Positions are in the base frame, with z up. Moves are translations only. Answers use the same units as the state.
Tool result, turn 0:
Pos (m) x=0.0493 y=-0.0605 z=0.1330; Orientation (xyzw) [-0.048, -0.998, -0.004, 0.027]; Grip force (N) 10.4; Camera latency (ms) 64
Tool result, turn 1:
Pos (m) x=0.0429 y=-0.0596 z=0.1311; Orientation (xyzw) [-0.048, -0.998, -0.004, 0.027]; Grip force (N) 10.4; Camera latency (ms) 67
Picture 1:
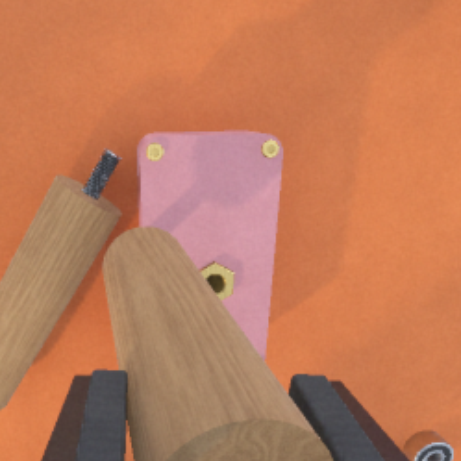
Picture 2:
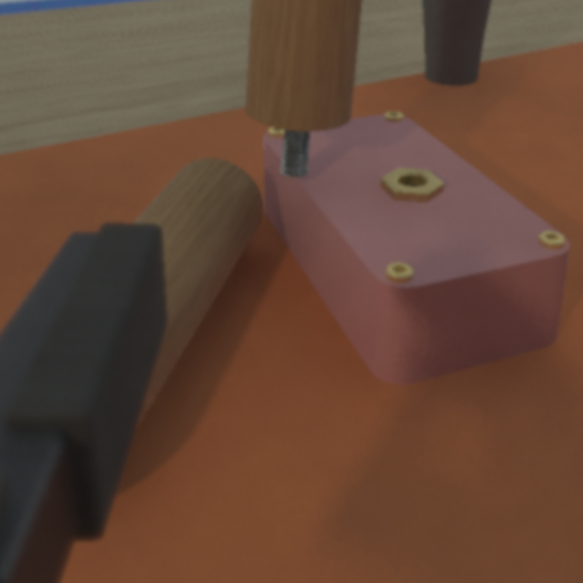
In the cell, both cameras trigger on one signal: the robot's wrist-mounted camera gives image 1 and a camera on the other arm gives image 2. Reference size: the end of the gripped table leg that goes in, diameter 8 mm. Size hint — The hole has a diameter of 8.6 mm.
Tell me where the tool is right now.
x=0.0429 y=-0.0596 z=0.1311
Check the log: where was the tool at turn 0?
x=0.0493 y=-0.0605 z=0.1330
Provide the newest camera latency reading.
67 ms
